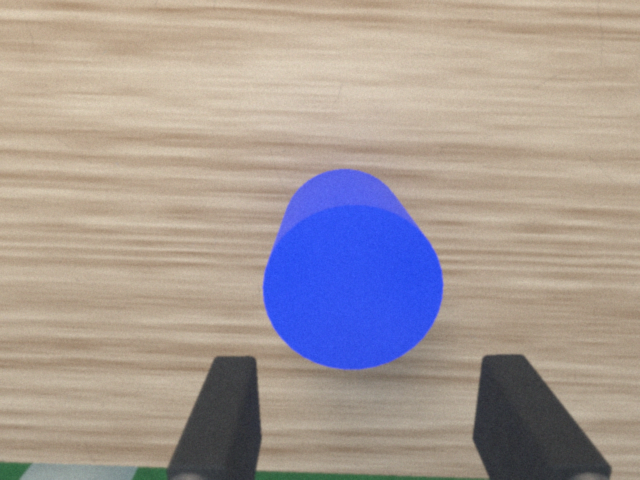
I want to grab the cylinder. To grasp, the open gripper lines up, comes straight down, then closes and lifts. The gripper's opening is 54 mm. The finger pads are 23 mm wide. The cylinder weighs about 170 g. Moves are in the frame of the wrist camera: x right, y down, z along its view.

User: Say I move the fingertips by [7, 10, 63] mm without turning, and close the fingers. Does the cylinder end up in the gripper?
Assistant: No
